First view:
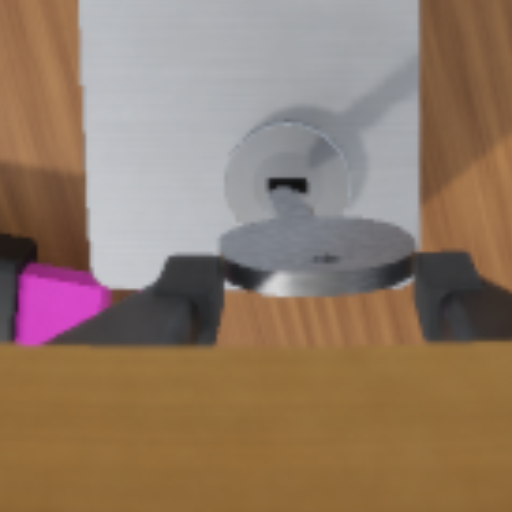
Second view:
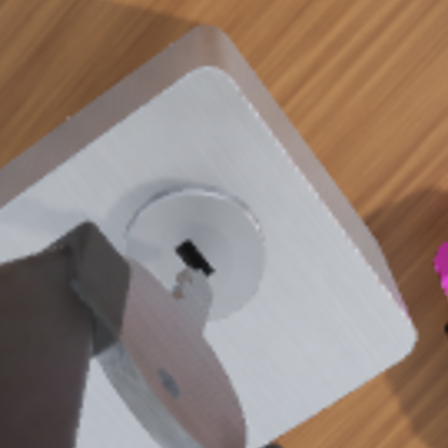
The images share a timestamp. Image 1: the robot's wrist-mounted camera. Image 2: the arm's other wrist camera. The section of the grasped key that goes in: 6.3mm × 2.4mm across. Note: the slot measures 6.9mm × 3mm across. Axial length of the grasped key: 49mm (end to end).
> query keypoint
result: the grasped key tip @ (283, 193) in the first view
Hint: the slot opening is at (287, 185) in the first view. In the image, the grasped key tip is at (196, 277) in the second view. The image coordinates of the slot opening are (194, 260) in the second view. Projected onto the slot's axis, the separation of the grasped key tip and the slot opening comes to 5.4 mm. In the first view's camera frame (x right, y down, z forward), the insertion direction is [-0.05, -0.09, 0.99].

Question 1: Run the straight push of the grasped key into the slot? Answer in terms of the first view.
No. Tilt the grasped key's back end 9 degrees left, pivoting on its leading end. Move the grasped key 1 mm right. Then guide it straight in.
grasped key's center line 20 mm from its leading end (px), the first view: (300, 225)
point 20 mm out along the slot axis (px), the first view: (285, 216)
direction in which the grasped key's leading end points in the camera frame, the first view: [-0.20, -0.08, 0.98]
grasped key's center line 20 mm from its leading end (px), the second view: (181, 320)
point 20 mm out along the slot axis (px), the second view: (193, 317)
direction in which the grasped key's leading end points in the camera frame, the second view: [0.08, -0.14, 0.99]
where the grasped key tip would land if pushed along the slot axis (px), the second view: (196, 262)
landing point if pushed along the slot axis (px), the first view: (284, 186)
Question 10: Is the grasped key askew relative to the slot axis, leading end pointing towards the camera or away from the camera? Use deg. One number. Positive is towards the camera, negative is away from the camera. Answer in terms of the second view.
-7
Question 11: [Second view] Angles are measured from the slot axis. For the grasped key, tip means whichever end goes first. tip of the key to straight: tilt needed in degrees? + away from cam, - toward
-7°
